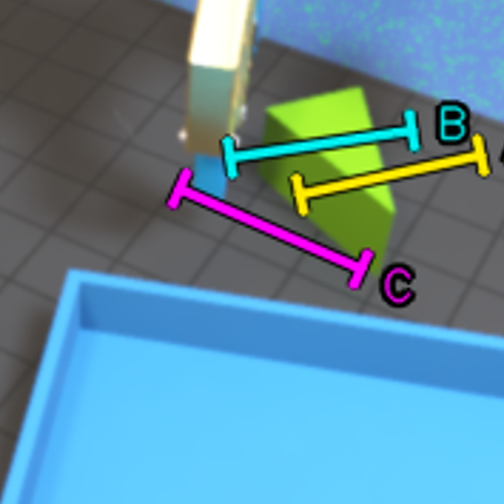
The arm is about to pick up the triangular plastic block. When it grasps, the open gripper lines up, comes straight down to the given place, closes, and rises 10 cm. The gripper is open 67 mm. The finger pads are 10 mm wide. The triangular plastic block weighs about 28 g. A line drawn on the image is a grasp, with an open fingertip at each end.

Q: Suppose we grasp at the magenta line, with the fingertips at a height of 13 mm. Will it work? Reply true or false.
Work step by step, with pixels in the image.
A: Open fingertips: (179, 188) and (360, 269)
Way in: clear.
Between the pads: nothing. They close 8 mm to the side of it.
Answer: false
